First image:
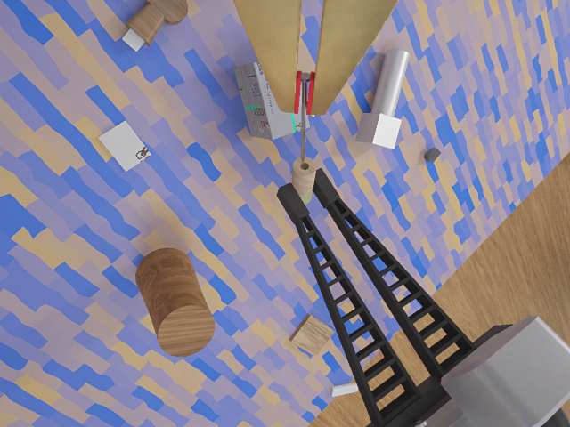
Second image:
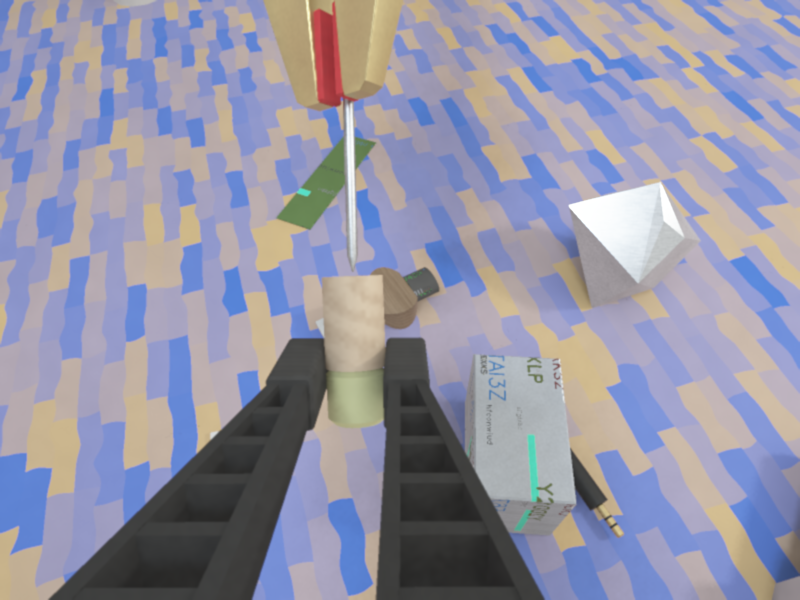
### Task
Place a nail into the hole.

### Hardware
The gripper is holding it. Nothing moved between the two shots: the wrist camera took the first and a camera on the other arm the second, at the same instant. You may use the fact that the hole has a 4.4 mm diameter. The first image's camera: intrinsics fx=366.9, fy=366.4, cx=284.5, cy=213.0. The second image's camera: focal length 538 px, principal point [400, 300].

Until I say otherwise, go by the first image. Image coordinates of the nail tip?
[302, 162]
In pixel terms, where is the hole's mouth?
[304, 166]
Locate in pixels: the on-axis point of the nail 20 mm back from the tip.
[303, 131]
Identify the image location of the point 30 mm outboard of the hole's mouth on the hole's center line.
[309, 121]
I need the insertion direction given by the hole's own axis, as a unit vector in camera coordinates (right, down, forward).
[-0.03, 0.51, 0.86]
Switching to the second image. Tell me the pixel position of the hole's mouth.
[352, 276]
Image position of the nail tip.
[352, 271]
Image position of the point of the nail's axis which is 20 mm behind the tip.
[350, 169]
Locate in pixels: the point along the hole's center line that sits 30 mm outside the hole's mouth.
[345, 115]
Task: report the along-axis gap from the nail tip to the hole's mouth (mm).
0.8
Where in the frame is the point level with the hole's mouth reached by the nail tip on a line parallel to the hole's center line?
[353, 276]
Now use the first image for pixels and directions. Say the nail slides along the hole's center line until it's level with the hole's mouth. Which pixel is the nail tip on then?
[302, 163]
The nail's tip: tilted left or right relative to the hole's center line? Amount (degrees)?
3° right
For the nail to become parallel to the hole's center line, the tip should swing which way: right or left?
left
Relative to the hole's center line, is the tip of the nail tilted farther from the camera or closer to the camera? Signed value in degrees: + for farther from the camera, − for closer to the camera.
-5
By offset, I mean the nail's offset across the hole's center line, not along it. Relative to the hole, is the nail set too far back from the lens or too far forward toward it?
Too far back from the lens, 1.4 mm.
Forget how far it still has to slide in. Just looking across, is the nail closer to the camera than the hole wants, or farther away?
farther away
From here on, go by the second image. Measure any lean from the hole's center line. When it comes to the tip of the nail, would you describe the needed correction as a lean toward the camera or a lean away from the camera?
Away
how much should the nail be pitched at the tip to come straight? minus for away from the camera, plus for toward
-6°
